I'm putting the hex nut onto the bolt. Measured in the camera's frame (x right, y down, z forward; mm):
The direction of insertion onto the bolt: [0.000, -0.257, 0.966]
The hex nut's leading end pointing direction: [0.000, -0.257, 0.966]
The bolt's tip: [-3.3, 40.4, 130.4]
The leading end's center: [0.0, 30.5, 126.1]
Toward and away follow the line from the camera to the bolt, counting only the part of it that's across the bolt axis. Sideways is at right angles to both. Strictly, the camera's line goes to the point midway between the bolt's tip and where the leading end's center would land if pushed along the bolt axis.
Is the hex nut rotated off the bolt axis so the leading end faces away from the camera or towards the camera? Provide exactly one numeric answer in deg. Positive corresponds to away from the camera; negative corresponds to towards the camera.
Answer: 0

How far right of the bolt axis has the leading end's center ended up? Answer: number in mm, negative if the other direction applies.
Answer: 3.0

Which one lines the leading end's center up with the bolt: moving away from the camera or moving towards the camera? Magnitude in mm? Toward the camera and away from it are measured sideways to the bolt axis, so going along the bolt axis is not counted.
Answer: 10.7 mm away
